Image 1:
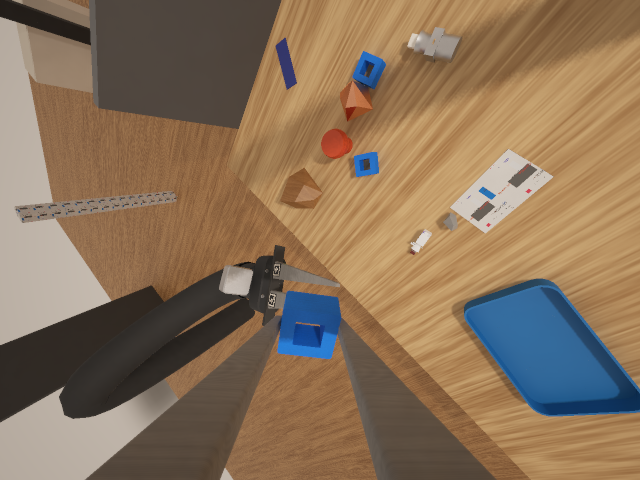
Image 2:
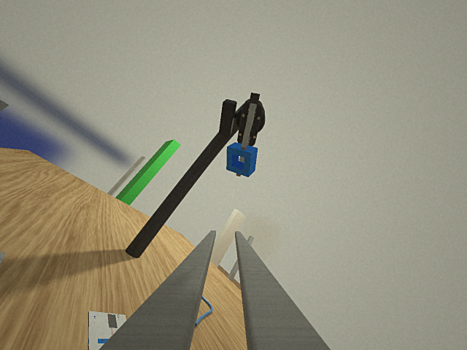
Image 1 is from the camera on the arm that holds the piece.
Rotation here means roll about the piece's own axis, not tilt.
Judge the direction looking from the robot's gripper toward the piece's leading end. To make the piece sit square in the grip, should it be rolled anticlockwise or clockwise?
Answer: Anticlockwise
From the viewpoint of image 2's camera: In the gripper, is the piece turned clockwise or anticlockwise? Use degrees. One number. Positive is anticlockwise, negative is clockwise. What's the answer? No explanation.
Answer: 7
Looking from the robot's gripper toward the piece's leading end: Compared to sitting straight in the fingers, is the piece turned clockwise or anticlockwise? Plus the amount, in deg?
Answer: 7° clockwise
